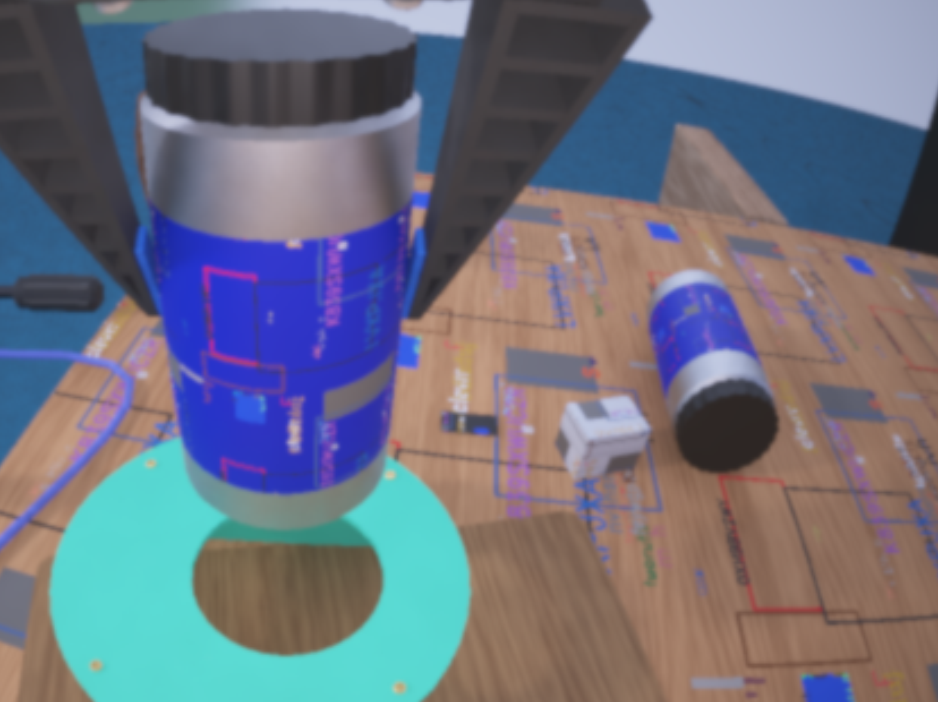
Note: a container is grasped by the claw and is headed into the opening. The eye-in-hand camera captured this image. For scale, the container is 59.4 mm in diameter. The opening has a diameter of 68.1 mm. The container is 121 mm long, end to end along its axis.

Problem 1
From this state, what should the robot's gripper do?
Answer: It's lined up and straight, so slide it straight in.
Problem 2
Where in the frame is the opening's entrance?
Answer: (287, 572)
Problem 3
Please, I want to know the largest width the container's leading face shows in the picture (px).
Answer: 187 px
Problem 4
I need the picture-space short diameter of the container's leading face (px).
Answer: 134 px
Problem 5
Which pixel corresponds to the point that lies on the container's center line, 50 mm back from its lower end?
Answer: (282, 314)
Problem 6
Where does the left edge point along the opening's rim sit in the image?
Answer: (191, 572)
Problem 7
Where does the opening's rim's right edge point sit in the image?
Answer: (383, 568)
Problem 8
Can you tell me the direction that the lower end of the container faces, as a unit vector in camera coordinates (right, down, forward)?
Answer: [-0.01, 0.83, 0.56]
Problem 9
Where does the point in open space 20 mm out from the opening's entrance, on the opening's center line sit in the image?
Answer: (286, 538)
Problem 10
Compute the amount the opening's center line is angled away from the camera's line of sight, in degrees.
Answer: 35°
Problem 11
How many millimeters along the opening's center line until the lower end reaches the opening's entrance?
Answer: 58 mm
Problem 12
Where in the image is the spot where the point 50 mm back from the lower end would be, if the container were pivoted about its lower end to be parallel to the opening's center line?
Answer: (282, 314)
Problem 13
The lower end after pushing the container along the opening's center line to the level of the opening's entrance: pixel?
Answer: (287, 567)
